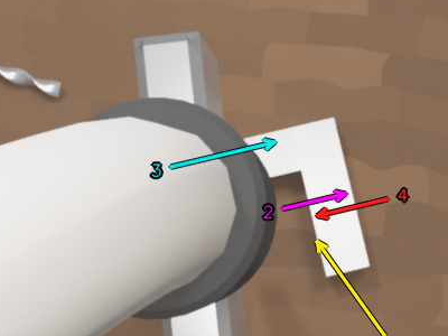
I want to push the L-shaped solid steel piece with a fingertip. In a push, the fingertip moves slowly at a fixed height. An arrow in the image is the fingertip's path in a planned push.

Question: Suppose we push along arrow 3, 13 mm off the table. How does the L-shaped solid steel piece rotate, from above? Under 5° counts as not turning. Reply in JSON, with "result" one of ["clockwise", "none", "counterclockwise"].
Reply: {"result": "clockwise"}
